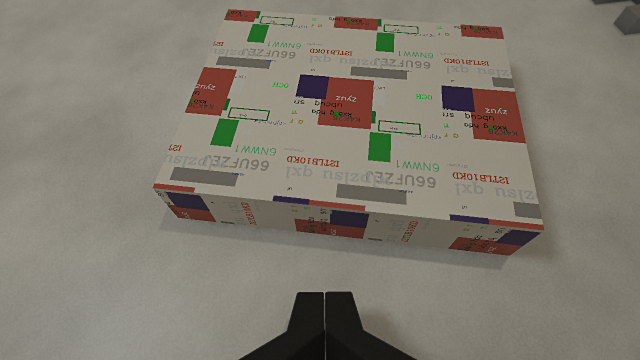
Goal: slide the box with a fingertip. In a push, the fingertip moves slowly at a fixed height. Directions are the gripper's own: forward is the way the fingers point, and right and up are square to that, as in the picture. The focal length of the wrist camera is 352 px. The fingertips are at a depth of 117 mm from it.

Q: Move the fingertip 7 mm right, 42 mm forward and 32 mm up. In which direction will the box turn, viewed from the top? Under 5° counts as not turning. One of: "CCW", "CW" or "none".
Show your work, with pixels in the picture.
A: The push goes from [324, 307] to [339, 171].
In the picture, it goes mostly up.
The center of mass is at [350, 116]. Projected to the push's height, it's at [350, 111].
The push's line passes through the center of mass.
Pushing up, through the center of mass, slides it with almost no turn.
Answer: none

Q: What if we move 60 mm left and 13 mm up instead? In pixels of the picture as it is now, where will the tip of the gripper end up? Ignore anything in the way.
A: [134, 276]
